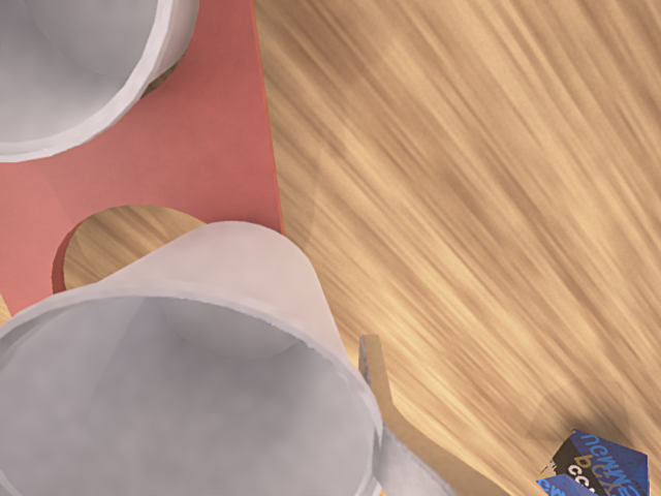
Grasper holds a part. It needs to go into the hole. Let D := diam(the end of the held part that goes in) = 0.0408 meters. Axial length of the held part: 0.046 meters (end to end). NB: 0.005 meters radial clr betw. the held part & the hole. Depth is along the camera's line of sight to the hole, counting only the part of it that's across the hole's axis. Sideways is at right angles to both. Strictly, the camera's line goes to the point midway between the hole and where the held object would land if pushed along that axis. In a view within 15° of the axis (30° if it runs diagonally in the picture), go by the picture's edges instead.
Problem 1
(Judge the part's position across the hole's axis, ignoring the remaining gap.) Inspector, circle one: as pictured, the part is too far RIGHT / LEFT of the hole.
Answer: Right
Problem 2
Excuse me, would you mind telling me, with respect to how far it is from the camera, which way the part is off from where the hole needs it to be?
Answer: Too near the camera
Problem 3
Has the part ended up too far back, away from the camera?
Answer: No
